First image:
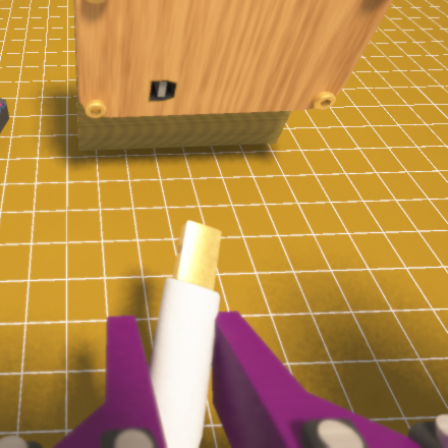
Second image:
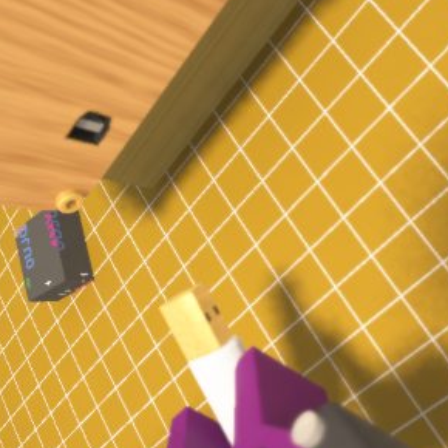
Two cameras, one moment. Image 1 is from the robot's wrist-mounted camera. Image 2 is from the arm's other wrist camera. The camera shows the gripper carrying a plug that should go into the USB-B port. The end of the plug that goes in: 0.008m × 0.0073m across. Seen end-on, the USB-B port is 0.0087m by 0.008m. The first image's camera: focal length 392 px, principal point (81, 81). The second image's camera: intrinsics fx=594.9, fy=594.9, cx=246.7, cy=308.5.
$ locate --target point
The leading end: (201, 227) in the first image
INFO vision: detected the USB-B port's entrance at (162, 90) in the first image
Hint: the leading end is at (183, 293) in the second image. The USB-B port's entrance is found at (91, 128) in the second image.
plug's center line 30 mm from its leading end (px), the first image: (176, 387)
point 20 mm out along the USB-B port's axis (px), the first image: (176, 140)
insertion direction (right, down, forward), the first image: [-0.04, -0.66, 0.75]
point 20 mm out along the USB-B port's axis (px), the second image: (130, 194)
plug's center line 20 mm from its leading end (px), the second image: (231, 383)
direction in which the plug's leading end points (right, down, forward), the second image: [-0.45, -0.88, -0.15]
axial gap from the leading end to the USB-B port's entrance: 46 mm
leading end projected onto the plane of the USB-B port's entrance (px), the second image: (86, 128)
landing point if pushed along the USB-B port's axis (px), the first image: (162, 88)
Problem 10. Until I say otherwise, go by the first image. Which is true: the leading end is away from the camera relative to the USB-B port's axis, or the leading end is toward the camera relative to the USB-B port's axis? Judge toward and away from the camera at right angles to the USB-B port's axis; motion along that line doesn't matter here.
toward
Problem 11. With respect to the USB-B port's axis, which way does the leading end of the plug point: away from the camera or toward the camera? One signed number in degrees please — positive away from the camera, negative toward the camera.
-16.4
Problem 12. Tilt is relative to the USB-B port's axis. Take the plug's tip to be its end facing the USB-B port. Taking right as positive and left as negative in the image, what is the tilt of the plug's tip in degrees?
25.2°
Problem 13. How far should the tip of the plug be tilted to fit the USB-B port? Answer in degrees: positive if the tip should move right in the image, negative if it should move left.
-25.2°
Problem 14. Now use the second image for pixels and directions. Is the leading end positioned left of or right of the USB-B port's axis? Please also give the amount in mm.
left, 1 mm
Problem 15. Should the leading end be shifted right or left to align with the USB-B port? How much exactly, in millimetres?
right, 1 mm
